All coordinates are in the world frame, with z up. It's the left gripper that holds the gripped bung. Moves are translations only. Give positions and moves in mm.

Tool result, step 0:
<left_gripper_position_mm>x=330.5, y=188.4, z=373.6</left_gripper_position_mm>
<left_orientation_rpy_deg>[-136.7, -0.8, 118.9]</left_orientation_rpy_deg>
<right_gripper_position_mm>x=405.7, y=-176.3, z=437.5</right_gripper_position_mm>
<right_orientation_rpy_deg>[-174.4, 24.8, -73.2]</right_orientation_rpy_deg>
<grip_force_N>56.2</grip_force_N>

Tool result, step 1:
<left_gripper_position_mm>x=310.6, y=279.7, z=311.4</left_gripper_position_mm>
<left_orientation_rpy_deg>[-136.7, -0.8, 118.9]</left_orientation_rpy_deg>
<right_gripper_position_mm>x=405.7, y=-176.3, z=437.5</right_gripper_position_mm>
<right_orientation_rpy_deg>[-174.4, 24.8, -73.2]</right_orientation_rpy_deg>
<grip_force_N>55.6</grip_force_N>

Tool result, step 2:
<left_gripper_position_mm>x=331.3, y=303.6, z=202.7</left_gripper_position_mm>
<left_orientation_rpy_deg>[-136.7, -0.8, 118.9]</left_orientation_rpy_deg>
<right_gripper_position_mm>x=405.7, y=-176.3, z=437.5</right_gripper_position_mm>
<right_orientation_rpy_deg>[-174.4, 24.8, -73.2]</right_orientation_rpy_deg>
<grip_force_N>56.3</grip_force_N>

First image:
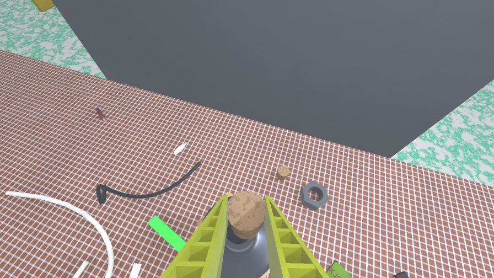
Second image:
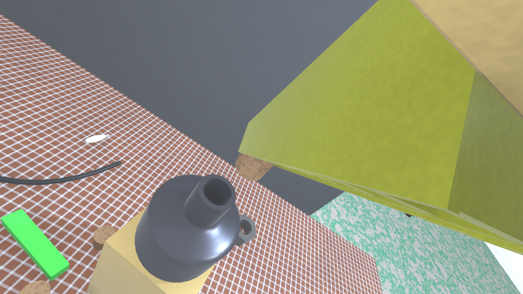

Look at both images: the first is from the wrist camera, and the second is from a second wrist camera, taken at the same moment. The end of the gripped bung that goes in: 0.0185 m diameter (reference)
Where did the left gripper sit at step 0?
x=330.5, y=188.4, z=373.6
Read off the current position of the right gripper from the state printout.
x=405.7, y=-176.3, z=437.5
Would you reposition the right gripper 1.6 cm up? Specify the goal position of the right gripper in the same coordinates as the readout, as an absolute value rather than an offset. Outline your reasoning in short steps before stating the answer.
Now at x=405.7, y=-176.3, z=437.5
Move by x=0.0, y=0.0, z=16.0
x: 405.7 + 0.0 = 405.7
y: -176.3 + 0.0 = -176.3
z: 437.5 + 16.0 = 453.5
Final answer: x=405.7, y=-176.3, z=453.5
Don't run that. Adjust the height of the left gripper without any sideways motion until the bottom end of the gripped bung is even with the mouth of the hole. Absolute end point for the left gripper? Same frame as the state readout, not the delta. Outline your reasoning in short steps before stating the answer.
Now at x=331.3, y=303.6, z=202.7
Move by x=0.0, y=0.0, z=-28.8
x: 331.3 + 0.0 = 331.3
y: 303.6 + 0.0 = 303.6
z: 202.7 - 28.8 = 173.9
Final answer: x=331.3, y=303.6, z=173.9
